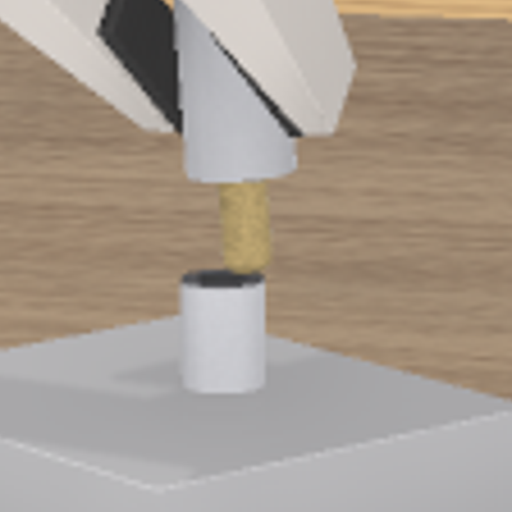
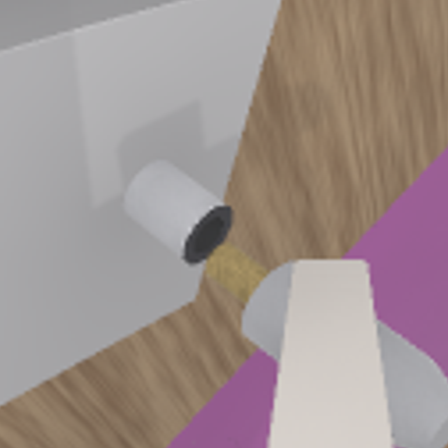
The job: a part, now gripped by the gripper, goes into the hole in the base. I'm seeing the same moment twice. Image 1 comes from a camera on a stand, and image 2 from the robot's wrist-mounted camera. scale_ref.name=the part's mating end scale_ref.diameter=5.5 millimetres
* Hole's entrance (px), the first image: x=222, y=278
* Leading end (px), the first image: x=248, y=269
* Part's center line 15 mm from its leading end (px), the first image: x=239, y=136
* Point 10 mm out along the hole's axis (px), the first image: x=221, y=190
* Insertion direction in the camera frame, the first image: [0.02, 0.95, 0.30]
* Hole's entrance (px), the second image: x=208, y=235
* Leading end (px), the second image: x=215, y=256
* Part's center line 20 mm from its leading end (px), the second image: x=323, y=337
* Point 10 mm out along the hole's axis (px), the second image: x=262, y=276
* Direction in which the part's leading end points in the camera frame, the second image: [-0.74, -0.56, 0.37]
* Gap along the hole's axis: 1 mm
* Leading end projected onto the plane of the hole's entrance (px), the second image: x=208, y=251
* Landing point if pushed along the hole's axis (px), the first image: x=248, y=282
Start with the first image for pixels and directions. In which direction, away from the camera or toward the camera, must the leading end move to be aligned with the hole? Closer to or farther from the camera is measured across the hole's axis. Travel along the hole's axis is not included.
Away
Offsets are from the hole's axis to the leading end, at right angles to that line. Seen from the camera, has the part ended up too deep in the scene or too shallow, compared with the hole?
Too shallow
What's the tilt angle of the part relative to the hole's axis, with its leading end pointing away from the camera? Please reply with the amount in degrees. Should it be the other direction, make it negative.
-1
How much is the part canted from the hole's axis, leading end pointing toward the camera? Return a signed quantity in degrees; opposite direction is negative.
+1
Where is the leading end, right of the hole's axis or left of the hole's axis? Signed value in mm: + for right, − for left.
+3
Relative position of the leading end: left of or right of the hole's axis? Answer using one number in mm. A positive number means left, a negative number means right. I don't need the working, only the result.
-3
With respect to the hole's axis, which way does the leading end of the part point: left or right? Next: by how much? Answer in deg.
4 degrees right
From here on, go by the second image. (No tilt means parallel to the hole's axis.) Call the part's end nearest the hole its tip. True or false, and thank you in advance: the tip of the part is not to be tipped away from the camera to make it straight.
True
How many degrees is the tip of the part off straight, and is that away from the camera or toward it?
4°, away from the camera
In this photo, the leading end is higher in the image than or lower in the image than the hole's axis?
Lower
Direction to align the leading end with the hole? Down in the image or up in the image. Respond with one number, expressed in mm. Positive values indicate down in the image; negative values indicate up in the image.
-2
